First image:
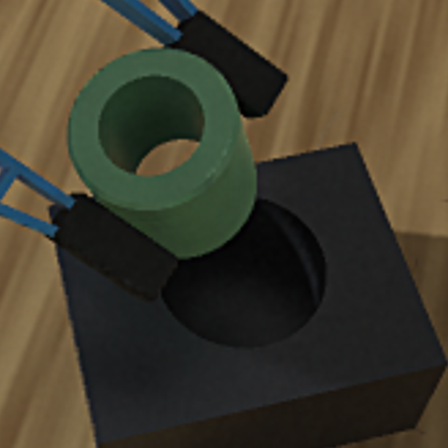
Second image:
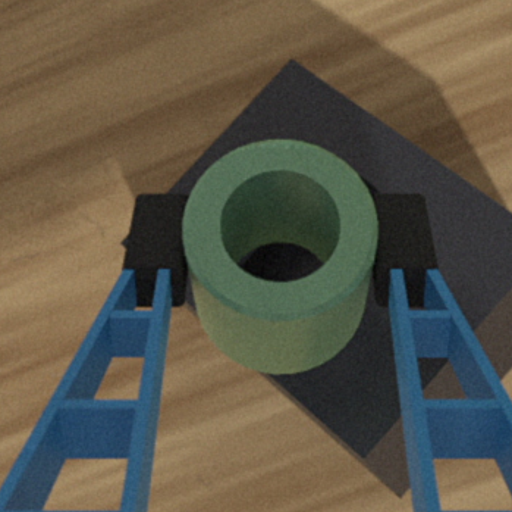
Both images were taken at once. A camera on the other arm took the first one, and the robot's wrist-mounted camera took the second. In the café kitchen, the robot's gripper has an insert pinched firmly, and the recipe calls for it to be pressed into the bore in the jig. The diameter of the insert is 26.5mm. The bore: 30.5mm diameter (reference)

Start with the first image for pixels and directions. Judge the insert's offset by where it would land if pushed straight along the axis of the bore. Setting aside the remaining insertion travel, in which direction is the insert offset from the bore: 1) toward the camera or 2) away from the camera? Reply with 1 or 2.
2

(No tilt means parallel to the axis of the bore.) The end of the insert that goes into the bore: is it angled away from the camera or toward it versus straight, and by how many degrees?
Away from the camera, 13.0°

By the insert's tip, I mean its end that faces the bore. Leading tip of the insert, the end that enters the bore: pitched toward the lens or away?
Away

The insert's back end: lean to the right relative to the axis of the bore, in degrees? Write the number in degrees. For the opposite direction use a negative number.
-9.0

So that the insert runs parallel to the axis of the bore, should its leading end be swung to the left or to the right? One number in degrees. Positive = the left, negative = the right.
+9.0

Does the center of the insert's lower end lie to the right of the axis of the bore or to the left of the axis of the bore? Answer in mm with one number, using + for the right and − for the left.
-11.4

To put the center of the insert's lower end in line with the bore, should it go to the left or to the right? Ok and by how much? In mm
right, 11.4 mm
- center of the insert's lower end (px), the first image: (180, 183)
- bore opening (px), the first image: (240, 268)
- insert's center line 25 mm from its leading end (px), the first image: (152, 129)
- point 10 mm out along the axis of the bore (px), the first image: (243, 241)
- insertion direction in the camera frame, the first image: [0.04, 0.58, 0.82]
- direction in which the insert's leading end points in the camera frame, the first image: [0.22, 0.38, 0.90]
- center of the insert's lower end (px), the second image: (280, 290)
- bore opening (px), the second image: (310, 247)
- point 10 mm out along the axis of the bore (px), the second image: (295, 224)
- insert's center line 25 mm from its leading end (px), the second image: (280, 230)
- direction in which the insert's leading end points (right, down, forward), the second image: [0.00, 0.39, 0.92]
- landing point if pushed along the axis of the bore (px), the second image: (305, 323)
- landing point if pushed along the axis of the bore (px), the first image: (179, 228)
